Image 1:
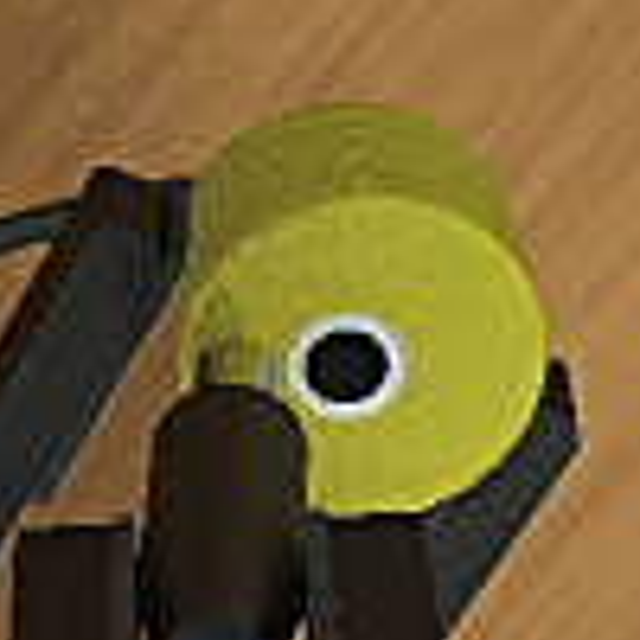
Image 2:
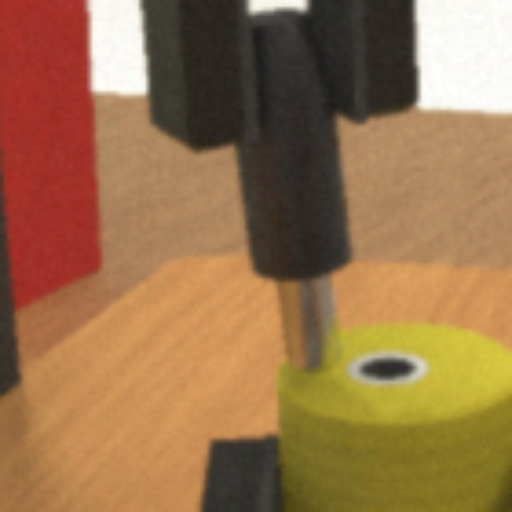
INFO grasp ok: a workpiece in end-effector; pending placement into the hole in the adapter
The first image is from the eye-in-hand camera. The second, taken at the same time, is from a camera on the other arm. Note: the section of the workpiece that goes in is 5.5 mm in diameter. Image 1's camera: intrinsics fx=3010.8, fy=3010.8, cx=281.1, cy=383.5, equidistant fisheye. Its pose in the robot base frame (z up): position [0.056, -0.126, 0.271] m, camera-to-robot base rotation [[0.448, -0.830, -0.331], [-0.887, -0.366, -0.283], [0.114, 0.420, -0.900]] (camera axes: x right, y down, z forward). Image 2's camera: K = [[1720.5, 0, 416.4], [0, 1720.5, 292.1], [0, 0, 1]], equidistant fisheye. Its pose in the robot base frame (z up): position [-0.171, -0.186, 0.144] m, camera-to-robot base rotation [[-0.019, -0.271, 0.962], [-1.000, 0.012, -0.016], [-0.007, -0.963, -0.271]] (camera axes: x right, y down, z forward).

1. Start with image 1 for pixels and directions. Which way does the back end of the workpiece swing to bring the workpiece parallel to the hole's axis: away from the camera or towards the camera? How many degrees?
1 degree away
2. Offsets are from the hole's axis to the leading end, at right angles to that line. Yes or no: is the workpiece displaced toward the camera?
Yes
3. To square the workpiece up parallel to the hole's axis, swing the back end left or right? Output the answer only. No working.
Right
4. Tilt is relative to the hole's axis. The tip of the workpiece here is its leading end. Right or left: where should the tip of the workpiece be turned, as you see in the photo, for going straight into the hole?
left
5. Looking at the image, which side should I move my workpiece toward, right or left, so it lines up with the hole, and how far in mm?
Right, 7 mm
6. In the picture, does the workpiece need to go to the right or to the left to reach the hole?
It needs to go to the right.
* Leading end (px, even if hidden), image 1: (235, 368)
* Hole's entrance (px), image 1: (346, 366)
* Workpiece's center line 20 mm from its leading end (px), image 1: (225, 526)
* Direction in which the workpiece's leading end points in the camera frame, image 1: [0.02, -0.48, 0.88]
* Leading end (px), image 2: (315, 365)
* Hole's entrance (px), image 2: (387, 368)
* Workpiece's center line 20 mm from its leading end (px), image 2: (290, 173)
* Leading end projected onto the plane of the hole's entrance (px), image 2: (316, 380)
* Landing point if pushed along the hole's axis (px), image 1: (234, 356)
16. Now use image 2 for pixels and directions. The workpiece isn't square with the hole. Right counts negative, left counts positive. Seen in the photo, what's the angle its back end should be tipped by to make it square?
-4°
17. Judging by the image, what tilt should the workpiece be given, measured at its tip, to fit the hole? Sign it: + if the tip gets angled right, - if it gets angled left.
-4°
